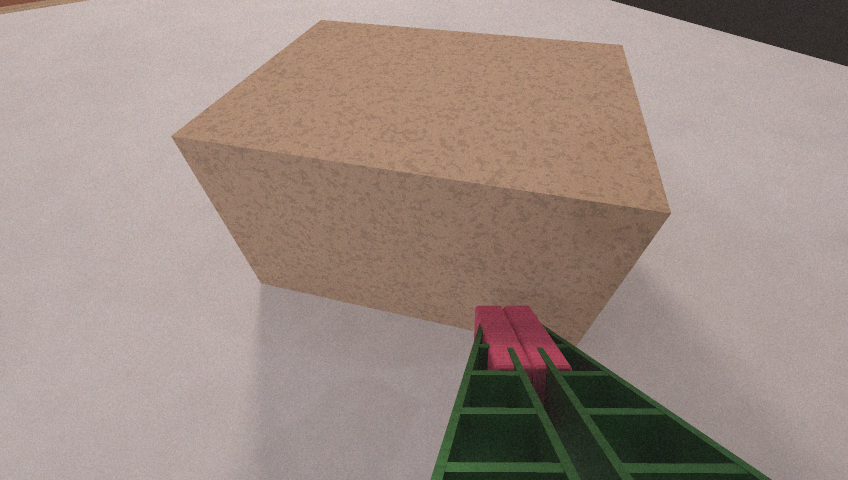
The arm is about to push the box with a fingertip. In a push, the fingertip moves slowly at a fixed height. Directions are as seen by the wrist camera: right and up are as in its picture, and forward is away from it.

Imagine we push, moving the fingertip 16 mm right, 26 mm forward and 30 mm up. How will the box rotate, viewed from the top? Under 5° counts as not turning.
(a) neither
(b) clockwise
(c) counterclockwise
c
